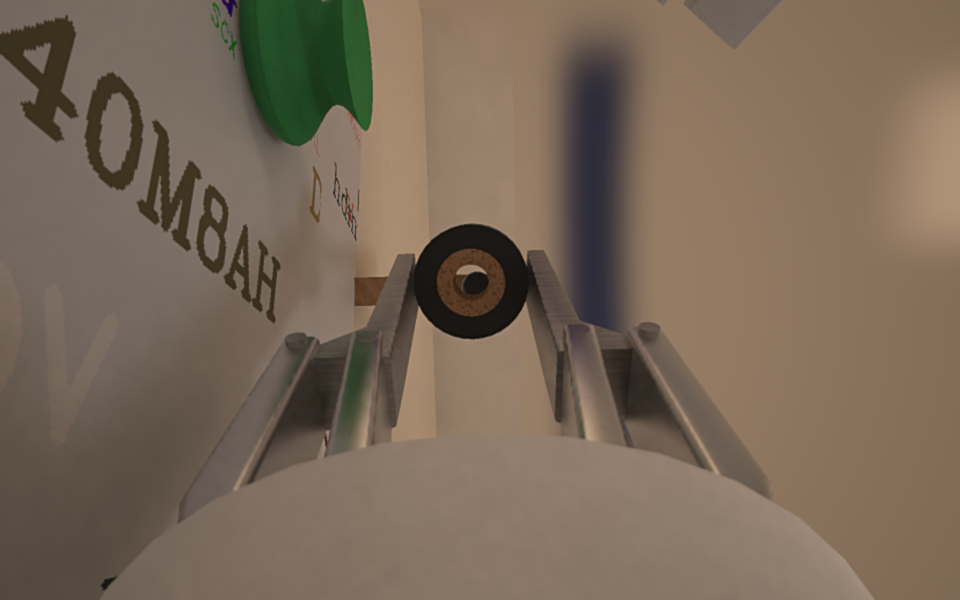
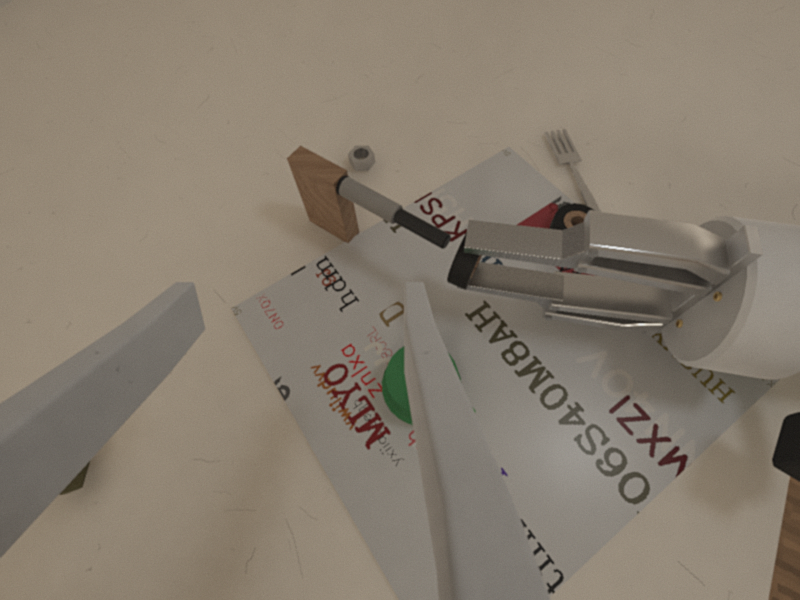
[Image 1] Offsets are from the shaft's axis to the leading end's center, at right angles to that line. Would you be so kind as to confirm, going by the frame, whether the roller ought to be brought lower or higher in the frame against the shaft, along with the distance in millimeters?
Lower, 2 mm

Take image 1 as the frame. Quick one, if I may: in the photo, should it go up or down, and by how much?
Down, 2 mm

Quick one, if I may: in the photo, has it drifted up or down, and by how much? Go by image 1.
Up, 2 mm

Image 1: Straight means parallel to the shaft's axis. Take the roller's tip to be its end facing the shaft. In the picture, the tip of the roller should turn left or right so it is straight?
left

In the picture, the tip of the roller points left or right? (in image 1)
right

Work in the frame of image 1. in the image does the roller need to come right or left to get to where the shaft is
right

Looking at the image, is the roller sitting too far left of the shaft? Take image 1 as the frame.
Yes

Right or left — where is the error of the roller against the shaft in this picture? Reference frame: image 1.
Left

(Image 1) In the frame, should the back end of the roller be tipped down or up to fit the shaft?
up

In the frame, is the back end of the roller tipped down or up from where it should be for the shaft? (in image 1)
down

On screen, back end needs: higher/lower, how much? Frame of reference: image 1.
Higher, 9°
